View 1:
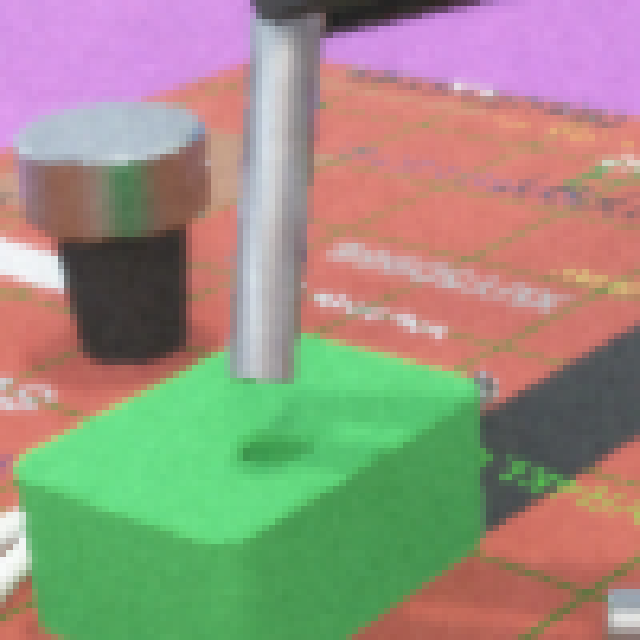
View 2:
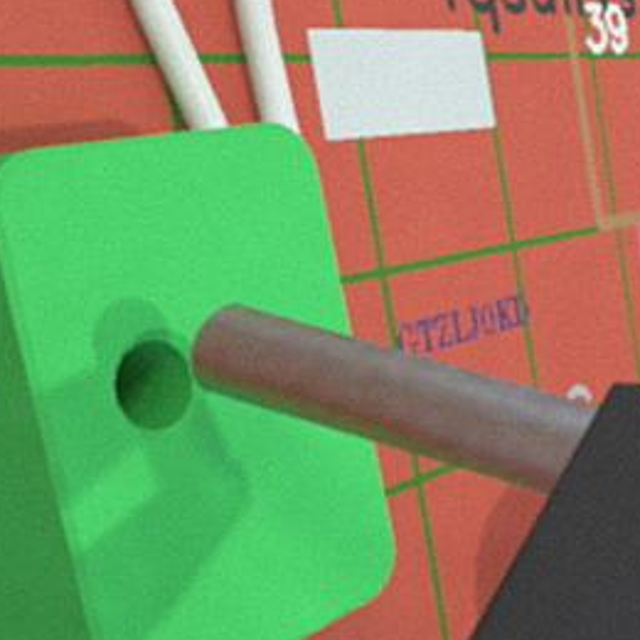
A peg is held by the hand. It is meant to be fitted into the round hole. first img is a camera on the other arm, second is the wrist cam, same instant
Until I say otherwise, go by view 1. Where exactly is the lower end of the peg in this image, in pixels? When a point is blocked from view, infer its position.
(260, 382)
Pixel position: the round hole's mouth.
(274, 444)
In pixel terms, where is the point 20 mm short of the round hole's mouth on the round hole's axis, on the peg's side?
(264, 312)
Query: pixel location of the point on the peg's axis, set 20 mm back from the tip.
(272, 233)
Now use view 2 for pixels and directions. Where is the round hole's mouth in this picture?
(162, 384)
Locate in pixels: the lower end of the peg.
(218, 346)
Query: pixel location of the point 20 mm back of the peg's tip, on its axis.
(383, 394)
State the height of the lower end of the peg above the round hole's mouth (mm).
11.7 mm
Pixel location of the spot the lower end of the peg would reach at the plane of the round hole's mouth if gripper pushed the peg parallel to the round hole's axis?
(139, 352)
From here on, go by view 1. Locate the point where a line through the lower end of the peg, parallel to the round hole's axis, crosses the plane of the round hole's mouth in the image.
(266, 458)
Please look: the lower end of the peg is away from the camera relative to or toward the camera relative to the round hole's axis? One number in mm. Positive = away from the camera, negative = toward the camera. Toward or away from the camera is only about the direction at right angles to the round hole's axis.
-4.3
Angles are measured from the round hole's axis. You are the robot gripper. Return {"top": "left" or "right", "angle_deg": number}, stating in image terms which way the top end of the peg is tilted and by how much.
{"top": "right", "angle_deg": 9}
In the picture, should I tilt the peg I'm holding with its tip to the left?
No
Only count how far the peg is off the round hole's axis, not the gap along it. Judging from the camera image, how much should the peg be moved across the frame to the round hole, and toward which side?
1.3 mm toward the right
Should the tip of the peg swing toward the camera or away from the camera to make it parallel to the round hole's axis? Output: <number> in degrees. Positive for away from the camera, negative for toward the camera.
19
